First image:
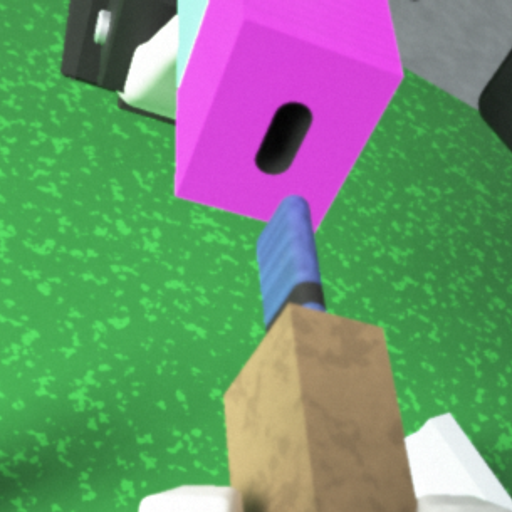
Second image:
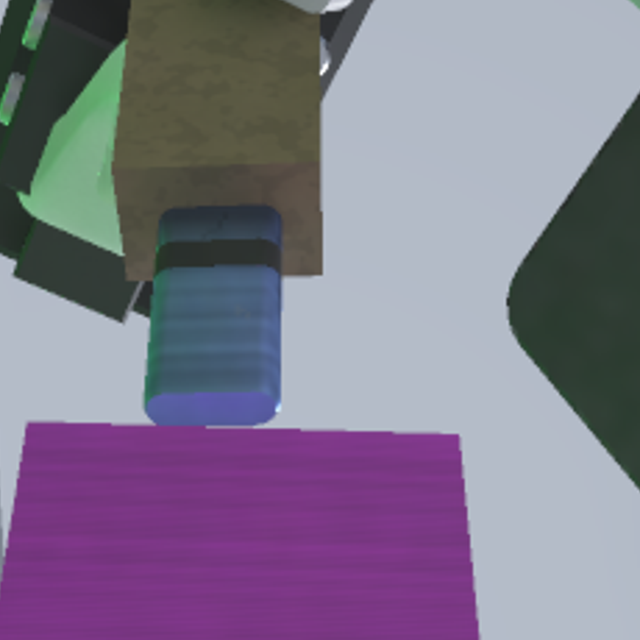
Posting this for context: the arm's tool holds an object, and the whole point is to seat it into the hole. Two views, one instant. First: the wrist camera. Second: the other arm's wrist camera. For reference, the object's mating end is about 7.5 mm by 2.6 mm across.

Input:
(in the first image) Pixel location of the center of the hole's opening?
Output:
(283, 139)
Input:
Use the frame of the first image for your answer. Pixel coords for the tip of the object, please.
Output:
(282, 224)
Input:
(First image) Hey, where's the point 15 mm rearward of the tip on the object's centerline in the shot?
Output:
(299, 355)
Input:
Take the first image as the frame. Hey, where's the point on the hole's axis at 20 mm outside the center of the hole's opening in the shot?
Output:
(296, 297)
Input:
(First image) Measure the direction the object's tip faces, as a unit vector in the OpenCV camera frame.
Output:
[-0.12, -0.85, 0.52]
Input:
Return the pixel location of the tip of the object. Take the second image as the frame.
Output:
(211, 409)
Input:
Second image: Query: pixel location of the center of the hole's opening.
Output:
(239, 540)
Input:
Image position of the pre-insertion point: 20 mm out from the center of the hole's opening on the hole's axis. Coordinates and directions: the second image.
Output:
(247, 289)
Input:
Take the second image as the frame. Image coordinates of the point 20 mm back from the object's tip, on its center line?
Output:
(222, 180)
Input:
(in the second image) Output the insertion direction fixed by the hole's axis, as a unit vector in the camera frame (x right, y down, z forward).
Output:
[-0.03, 0.80, -0.60]
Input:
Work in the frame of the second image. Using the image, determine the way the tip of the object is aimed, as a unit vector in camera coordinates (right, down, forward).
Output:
[-0.03, 0.82, -0.57]
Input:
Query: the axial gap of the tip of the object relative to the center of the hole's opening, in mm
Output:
10
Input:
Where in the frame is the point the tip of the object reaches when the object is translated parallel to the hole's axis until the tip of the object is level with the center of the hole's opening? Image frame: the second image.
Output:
(204, 538)
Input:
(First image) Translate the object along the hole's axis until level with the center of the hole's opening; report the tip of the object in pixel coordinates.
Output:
(276, 154)
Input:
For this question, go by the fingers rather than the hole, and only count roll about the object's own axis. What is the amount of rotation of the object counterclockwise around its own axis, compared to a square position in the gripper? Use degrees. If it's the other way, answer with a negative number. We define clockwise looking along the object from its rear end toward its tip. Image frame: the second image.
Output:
-28
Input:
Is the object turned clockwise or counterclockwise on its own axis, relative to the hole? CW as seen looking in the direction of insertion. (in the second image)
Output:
clockwise
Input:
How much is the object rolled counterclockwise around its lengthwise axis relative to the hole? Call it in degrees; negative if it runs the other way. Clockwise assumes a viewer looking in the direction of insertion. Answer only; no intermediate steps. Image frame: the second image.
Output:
-4
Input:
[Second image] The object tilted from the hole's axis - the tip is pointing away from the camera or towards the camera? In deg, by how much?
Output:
2 degrees away
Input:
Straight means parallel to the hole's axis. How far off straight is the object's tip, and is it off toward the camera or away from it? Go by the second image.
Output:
2°, away from the camera
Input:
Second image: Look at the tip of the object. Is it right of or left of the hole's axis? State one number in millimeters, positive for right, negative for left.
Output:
-2
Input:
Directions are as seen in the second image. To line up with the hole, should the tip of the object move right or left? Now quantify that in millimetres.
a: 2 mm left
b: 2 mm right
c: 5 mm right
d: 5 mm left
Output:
b
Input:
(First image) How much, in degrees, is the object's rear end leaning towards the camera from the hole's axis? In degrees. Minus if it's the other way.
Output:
-1
